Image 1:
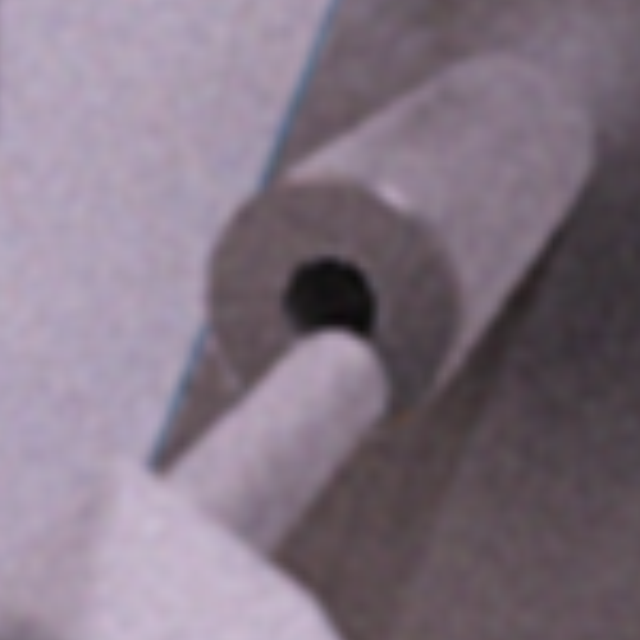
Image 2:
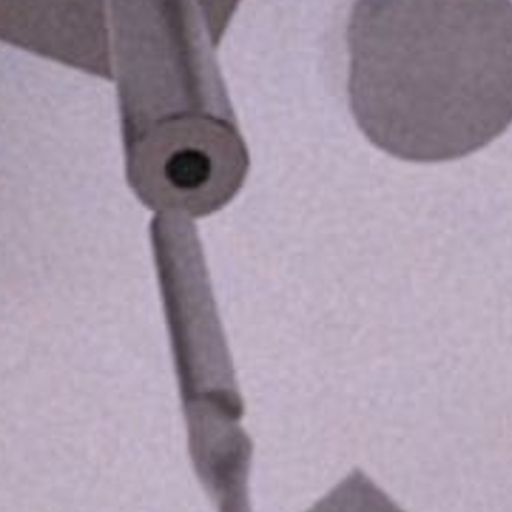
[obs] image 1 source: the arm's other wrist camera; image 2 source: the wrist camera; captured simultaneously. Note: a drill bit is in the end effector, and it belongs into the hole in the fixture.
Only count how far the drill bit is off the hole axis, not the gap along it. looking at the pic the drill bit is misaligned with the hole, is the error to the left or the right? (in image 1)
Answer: to the right
